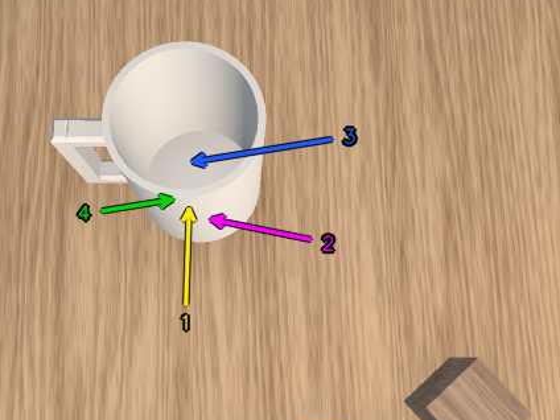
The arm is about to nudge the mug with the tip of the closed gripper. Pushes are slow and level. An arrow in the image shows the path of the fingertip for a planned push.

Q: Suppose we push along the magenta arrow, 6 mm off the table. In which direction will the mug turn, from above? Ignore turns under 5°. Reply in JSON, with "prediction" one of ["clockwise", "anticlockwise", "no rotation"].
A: {"prediction": "clockwise"}
